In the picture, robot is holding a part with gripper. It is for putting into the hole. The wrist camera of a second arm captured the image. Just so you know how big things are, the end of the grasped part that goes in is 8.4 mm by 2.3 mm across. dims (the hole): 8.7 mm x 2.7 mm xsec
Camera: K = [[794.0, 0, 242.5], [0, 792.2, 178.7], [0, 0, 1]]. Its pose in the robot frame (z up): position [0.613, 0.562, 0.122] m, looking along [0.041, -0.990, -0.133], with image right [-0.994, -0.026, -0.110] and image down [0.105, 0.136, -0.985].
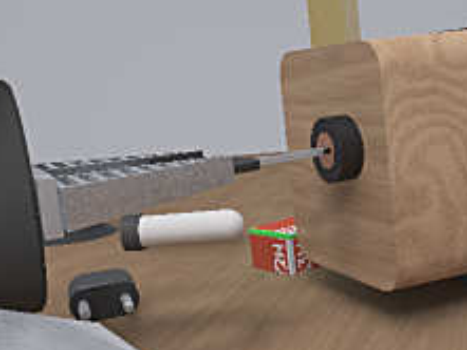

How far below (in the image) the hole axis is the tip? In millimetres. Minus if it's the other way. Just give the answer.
0

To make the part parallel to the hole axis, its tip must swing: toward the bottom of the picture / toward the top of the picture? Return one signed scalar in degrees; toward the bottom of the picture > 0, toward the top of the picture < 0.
0

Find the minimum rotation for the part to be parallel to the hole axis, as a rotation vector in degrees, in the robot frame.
[0, 0, 0]

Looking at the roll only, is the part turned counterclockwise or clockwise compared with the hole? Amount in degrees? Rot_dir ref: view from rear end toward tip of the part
Hard to tell from this view: somewhere between 29° clockwise and 18° counterclockwise. I'd look again from closer, or from another side.

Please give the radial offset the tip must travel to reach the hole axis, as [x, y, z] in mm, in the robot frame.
[0.0, 0.0, 0.0]

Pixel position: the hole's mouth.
(325, 150)

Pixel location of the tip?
(325, 150)

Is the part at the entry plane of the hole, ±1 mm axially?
Yes

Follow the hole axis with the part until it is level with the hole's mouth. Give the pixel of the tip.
(325, 150)

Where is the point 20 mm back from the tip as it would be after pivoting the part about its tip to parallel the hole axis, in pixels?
(279, 157)
